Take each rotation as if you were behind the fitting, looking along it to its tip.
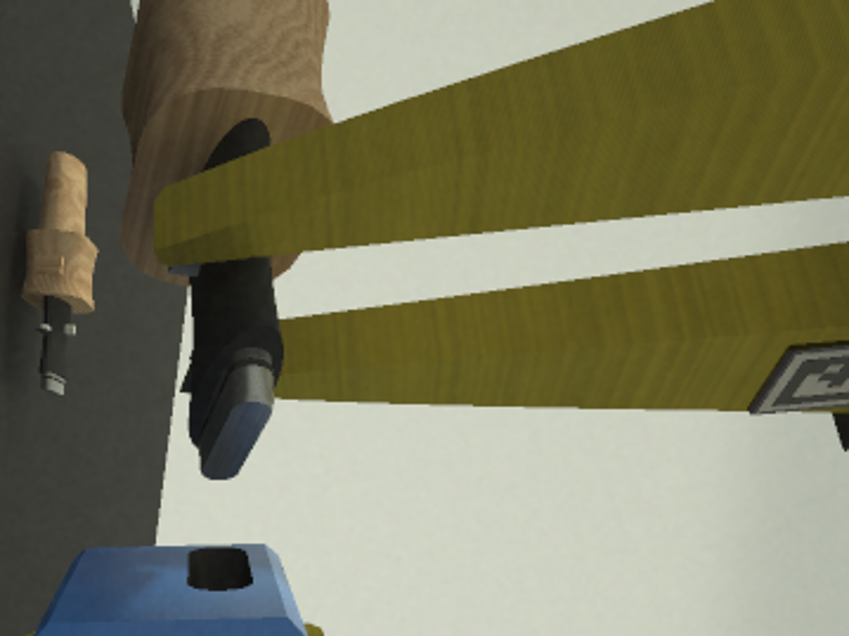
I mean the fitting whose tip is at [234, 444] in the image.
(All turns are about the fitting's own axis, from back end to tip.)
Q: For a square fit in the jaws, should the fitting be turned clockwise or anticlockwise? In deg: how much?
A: 22.7° clockwise
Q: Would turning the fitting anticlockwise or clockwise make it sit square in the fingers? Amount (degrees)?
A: 22.7° clockwise
